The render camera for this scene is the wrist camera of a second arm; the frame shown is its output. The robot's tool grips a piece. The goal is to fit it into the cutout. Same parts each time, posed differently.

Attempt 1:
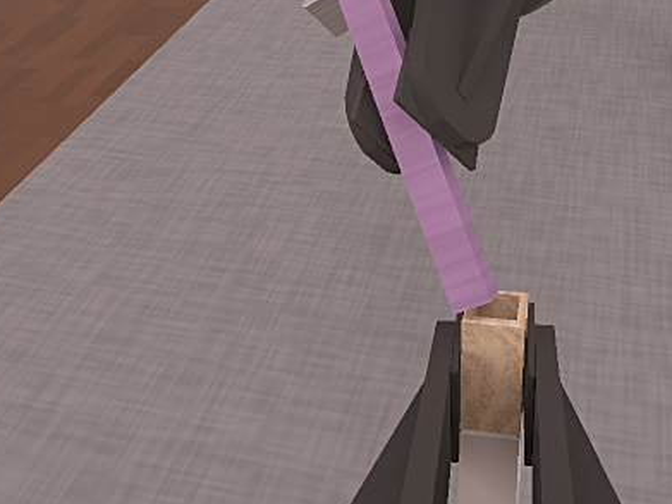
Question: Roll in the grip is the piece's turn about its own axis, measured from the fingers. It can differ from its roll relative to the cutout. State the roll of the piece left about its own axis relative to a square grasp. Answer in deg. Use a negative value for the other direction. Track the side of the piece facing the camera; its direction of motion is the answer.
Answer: -19.1
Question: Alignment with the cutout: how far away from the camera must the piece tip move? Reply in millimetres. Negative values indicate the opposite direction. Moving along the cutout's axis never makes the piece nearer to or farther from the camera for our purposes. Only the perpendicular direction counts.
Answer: 3.6
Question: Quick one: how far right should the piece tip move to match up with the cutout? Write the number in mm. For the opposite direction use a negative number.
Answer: 3.7
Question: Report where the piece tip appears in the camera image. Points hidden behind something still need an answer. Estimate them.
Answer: [476, 302]

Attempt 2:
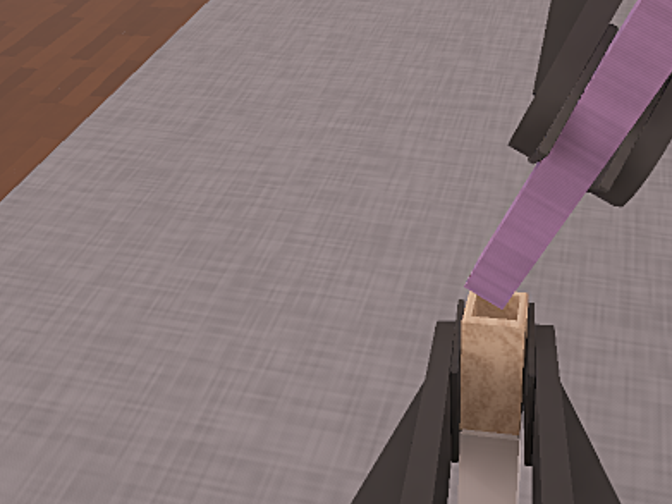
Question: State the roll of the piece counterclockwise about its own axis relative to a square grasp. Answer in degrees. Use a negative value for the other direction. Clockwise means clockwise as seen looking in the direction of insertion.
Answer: 0.0
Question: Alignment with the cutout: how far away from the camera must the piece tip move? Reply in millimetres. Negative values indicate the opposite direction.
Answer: 10.2
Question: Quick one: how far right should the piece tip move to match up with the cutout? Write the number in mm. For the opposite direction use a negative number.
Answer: 1.1
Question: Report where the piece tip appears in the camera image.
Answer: [490, 282]

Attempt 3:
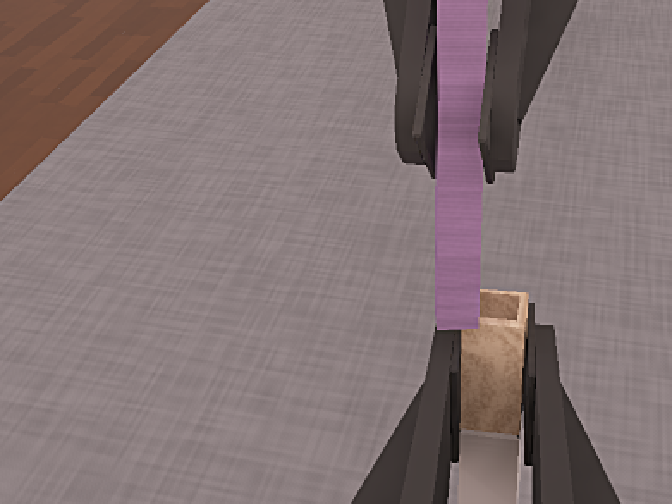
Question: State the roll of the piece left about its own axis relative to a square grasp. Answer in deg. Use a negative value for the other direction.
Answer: -13.8
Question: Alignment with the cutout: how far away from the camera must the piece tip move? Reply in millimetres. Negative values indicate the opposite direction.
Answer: 5.3
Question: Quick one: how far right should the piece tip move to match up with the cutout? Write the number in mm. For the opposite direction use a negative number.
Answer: 7.3
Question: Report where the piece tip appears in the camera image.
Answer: [456, 317]

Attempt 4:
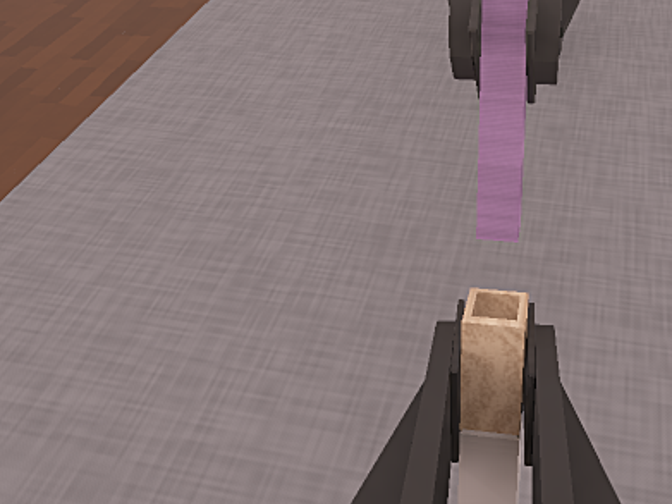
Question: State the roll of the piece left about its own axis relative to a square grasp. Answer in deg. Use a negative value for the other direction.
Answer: 0.0
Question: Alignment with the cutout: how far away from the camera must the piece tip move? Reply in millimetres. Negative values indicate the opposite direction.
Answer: 0.0
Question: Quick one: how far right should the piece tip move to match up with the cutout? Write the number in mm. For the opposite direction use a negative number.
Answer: 0.0
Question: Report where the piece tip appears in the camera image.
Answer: [499, 231]

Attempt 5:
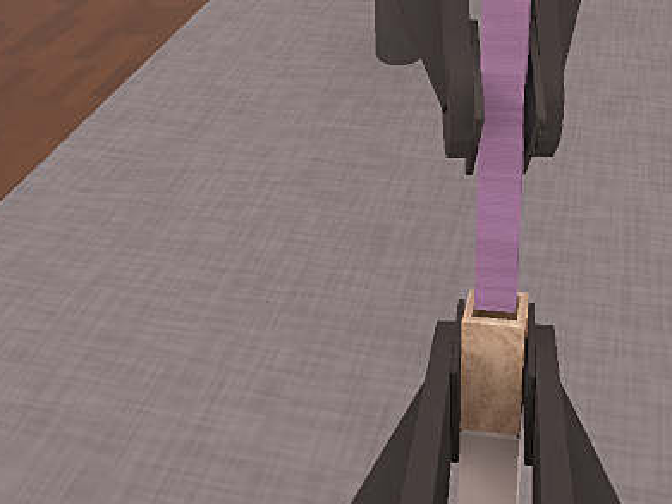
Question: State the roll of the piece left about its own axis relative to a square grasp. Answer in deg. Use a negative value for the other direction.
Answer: 13.4
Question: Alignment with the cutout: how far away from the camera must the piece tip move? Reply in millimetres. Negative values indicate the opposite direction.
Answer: 0.1
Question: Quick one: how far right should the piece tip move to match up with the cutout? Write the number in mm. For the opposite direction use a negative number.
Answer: 0.0
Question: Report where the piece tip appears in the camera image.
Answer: [496, 299]

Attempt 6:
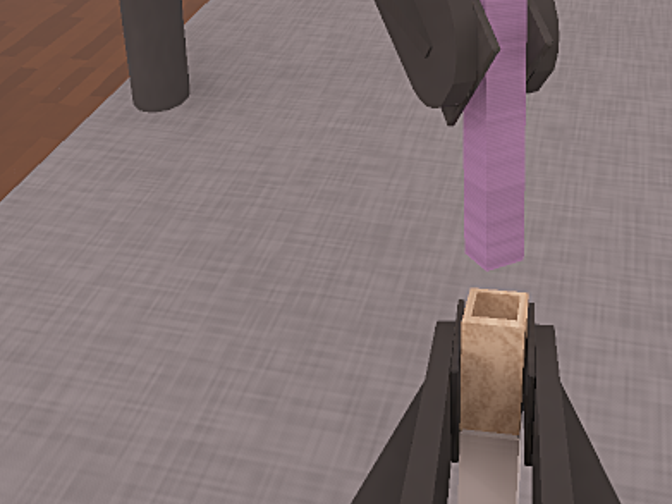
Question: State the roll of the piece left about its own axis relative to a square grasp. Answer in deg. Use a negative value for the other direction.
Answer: -2.5
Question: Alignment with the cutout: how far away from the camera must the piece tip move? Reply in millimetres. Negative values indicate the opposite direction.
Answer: 7.3
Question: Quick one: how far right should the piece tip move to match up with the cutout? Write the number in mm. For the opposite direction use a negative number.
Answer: 0.7
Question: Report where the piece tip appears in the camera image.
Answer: [493, 256]

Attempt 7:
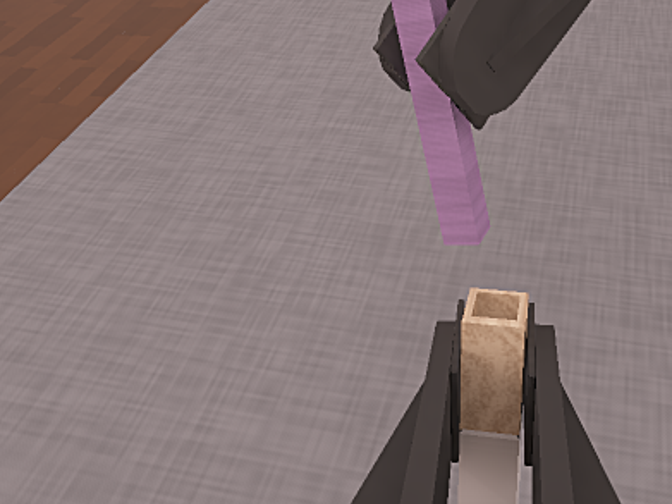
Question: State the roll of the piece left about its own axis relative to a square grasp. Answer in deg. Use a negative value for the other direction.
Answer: -26.6
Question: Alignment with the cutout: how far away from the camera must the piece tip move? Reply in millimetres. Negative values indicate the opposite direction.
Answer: -11.1
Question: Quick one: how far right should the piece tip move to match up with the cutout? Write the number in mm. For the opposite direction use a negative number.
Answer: 5.8
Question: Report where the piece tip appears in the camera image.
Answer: [467, 235]
